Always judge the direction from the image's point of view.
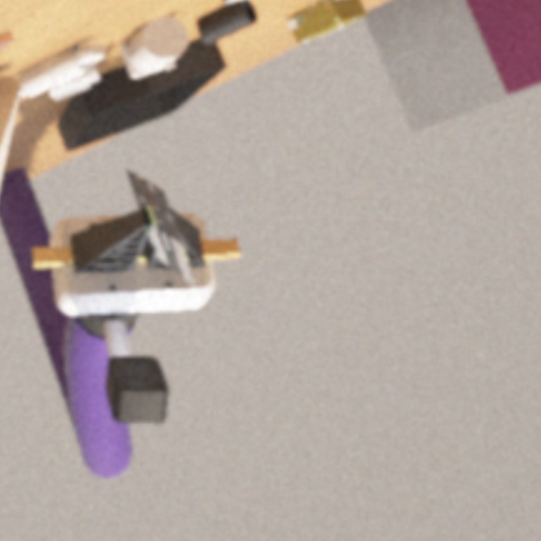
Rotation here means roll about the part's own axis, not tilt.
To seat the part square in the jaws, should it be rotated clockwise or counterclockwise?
Clockwise
